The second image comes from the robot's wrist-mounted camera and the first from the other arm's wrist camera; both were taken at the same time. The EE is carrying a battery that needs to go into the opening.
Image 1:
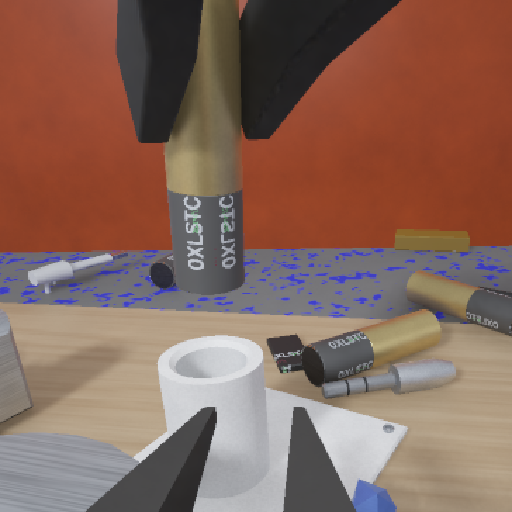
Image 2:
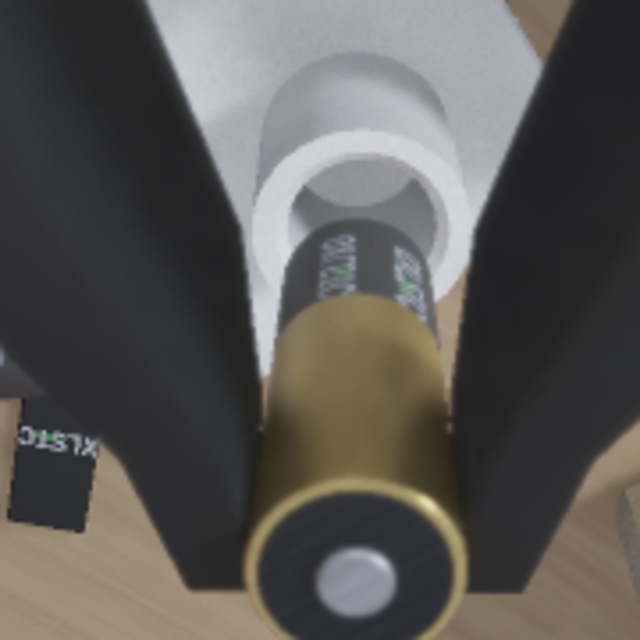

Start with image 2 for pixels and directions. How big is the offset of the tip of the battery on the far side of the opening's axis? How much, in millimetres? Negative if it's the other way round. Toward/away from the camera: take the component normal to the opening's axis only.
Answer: -3.1
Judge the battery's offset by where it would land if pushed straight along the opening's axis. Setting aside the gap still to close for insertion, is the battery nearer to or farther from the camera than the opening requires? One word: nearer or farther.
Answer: nearer
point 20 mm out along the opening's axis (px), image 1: (203, 293)
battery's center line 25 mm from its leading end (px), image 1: (205, 187)
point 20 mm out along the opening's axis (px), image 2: (366, 294)
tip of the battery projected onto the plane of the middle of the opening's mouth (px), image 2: (353, 212)
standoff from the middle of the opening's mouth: 24.1 mm
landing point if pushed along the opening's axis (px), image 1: (218, 360)
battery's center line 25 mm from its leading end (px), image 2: (356, 372)
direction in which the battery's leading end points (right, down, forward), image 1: [-0.04, 0.88, 0.47]
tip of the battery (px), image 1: (210, 281)
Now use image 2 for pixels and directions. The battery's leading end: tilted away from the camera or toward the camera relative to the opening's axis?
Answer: away
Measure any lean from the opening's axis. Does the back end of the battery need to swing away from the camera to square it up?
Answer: Yes
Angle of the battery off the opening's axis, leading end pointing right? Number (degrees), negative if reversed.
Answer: +1
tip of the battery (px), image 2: (357, 287)
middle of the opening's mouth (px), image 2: (362, 232)
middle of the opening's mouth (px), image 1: (211, 357)
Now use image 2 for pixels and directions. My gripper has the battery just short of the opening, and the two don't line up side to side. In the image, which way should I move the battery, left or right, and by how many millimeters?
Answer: Right, 1.1 mm
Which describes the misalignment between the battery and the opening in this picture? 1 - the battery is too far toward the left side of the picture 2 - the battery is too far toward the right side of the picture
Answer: 1
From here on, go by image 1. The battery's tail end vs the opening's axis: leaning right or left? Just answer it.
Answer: right
